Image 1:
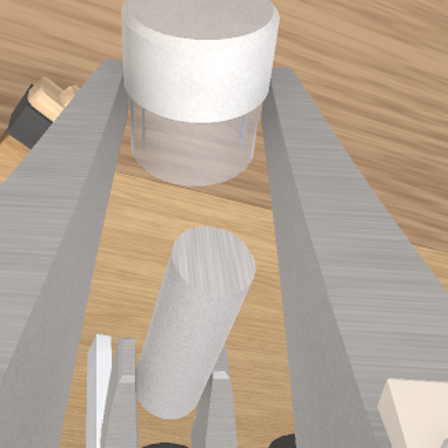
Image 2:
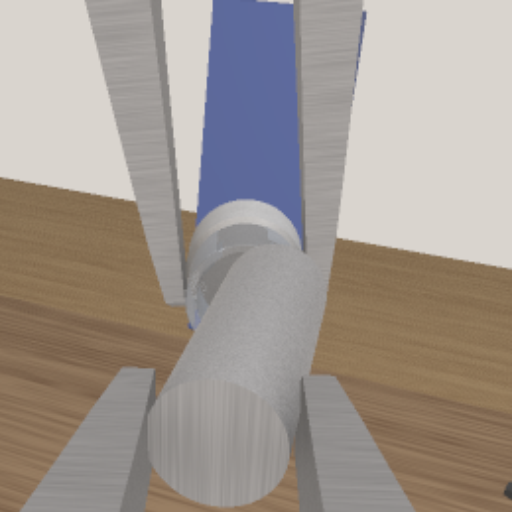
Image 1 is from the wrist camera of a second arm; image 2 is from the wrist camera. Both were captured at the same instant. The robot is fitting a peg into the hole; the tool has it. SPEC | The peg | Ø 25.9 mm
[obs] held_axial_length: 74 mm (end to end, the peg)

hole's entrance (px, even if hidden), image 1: (192, 144)
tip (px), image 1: (213, 258)
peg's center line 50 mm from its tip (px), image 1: (180, 349)
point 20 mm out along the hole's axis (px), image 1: (189, 194)
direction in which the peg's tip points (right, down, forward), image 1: [0.20, -0.80, -0.57]
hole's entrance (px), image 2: (245, 303)
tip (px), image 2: (274, 294)
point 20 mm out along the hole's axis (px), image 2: (244, 331)
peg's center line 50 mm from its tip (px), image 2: (239, 384)
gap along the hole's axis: 3.22 cm
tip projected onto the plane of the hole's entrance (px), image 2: (271, 253)
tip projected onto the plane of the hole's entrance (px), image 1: (222, 180)

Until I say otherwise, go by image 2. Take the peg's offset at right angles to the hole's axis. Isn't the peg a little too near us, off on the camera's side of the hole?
Yes

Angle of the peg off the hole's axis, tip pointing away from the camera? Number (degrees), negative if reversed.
1

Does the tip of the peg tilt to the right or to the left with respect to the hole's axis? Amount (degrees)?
right, 10 deg

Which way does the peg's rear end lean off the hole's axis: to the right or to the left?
left

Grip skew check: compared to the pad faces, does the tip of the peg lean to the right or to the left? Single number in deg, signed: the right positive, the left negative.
10

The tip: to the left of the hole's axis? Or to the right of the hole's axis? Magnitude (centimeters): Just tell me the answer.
right, 0.82 cm

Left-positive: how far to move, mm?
8.2 mm

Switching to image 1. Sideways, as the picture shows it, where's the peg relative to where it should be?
Too far right

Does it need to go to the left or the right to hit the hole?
left
